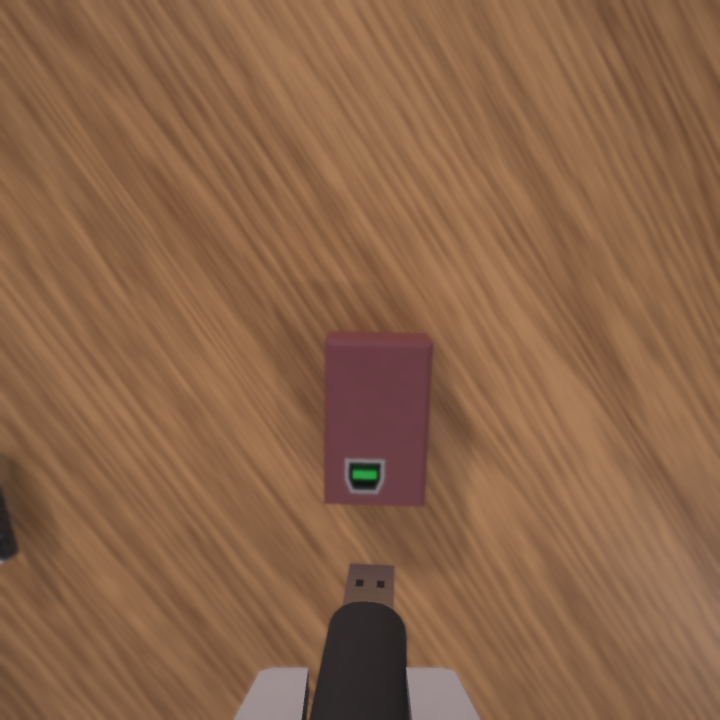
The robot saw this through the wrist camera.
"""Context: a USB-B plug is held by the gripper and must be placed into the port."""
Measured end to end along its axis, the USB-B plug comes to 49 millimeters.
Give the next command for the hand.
Tilt the USB-B plug's tail end 4° right, pivoting on its tip. Shift the USB-B plug 1.9 mm left and 1.0 mm away from the camera. Then slide it straight in.
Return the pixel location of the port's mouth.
(364, 476)
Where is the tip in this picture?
(372, 581)
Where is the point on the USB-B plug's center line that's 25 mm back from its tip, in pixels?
(360, 704)
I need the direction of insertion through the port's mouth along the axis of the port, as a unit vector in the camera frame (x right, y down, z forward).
[0.02, -0.21, 0.98]
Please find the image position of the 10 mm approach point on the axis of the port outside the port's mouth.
(364, 494)
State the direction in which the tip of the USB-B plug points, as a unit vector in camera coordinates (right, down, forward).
[0.09, -0.18, 0.98]
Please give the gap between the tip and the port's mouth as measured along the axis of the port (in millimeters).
44.7 mm
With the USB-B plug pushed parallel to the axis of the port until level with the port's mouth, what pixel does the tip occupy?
(371, 473)
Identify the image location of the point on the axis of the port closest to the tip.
(361, 586)
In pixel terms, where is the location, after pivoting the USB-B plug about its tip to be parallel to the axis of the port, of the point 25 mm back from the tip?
(372, 709)
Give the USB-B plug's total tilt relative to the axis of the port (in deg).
4°
